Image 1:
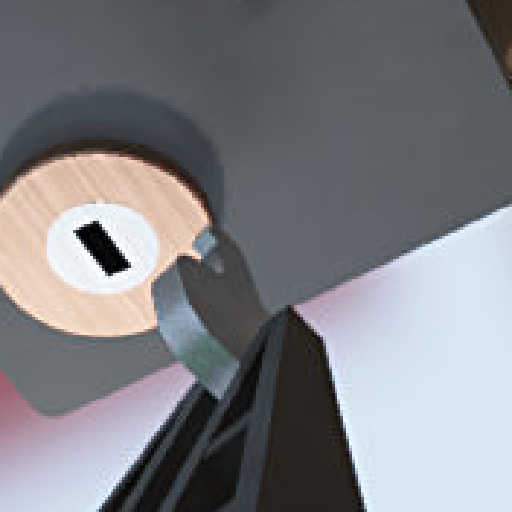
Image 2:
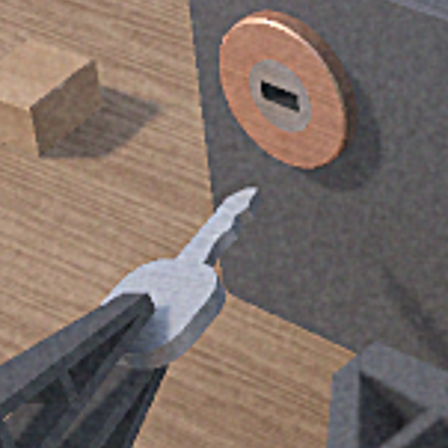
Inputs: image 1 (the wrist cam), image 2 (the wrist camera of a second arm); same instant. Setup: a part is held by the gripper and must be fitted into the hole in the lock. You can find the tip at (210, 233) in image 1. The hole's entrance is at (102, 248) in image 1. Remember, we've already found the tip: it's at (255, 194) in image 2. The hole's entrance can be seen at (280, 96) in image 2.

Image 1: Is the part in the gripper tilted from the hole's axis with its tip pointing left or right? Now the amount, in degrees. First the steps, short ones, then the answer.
Tip at (210, 233)
20 mm back along its center line: (234, 312)
If it were straight, that would be at (208, 338)
The difference has a component of 23.3 px right
At about 9.9 px/mm, that's 23.3 / 9.9 = 2.4 mm
Its rear end leans asin(2.4 / 20) = 7° that way, so its tip points left
So: 7° left
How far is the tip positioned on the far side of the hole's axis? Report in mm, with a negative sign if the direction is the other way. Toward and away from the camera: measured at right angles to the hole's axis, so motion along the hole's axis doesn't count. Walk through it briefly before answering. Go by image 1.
Image 1: tip at (210, 233), hole at (102, 248)
Image 2: tip at (255, 194), hole at (280, 96)
Let g be the gap along the axis, d the offset away from image 1's camera, and s the offset to the right in image 1
s ≈ 12.1 mm
In image 1 it looks -3.1 mm out along the axis: 0.55 g + 0.83 d - 0.05 s = -3.1
In image 2 it looks 12.7 mm out along the axis: 0.78 g + 0.12 d + 0.61 s = 12.7
Solving: g = 8.1 mm, d = -8.4 mm
So: -8.4
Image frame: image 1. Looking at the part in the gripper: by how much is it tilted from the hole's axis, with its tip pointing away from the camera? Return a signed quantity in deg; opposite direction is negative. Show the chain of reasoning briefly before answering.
Tip at (210, 233)
20 mm back along its center line: (234, 312)
If it were straight, that would be at (208, 338)
The difference has a component of 25.9 px closer to the camera
At about 7.9 px/mm, that's 25.9 / 7.9 = 3.3 mm
Its rear end leans asin(3.3 / 20) = 9° that way, so its tip points farther from the camera
So: 9
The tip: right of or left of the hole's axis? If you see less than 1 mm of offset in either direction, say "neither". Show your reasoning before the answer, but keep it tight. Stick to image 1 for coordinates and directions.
Tip at (210, 233), hole at (102, 248)
Gap along the axis ≈ 8.0 mm
Pushed straight in, it lands at (210, 197)
Its miss has a component of 103.6 px right
Scale that way ≈ 8.54 px/mm
Offset = 103.6 / 8.54 = 12.1 mm
So: Right
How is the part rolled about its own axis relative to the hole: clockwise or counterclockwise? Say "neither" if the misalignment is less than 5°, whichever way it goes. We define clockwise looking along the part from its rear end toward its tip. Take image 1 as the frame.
Counterclockwise
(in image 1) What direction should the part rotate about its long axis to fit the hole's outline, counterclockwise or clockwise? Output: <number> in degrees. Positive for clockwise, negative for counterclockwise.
16
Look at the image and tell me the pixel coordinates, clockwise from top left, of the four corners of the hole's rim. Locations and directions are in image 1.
(71, 230), (97, 218), (133, 266), (108, 278)
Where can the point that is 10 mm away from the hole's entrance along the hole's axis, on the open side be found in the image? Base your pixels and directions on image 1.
(96, 296)
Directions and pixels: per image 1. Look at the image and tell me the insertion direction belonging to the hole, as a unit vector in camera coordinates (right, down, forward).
[-0.16, -0.51, 0.84]
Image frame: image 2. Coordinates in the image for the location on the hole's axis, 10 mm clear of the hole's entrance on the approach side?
(240, 125)
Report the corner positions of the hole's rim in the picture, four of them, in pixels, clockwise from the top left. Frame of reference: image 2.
(260, 80), (298, 94), (299, 112), (262, 98)
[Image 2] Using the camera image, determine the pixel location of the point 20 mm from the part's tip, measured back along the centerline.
(187, 275)
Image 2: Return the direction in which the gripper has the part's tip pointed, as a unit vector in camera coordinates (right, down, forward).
[0.56, -0.73, 0.40]
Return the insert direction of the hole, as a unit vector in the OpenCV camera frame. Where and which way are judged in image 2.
[0.64, -0.58, 0.51]
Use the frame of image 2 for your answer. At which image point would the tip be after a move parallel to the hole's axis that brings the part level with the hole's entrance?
(286, 170)
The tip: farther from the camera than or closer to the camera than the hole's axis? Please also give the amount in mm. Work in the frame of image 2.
10.5 mm farther
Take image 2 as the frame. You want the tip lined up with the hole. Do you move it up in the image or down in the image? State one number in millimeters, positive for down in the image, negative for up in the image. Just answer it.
-10.3
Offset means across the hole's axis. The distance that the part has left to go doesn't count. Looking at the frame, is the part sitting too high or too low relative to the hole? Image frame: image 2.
Too low
